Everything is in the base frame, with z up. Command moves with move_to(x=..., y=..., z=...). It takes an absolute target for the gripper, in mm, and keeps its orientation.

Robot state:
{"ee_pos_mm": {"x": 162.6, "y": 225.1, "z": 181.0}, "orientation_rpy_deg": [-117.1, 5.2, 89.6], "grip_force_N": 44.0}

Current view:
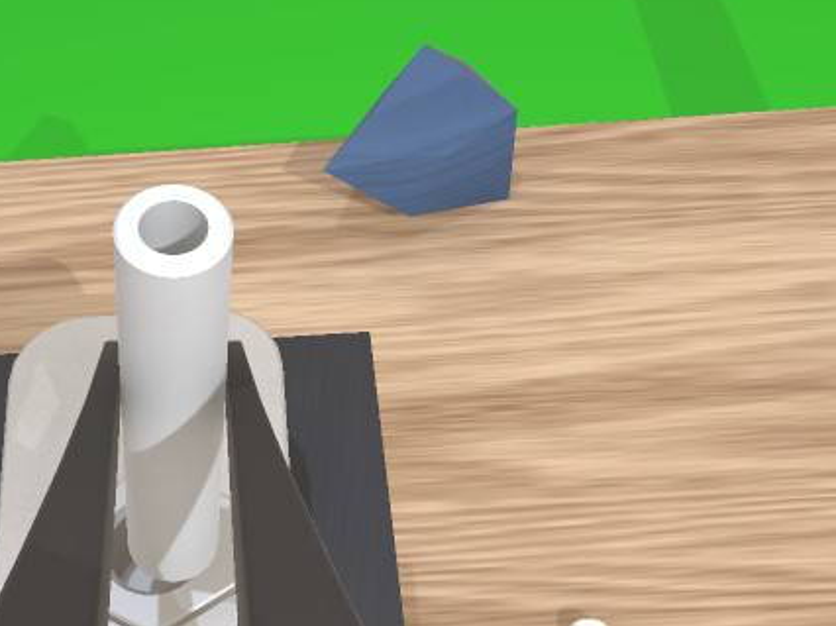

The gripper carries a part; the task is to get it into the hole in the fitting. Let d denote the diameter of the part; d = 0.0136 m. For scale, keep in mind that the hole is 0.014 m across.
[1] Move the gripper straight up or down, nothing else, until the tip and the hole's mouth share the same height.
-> move_to(x=162.6, y=225.1, z=179.3)

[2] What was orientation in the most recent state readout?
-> [-117.1, 5.2, 89.6]
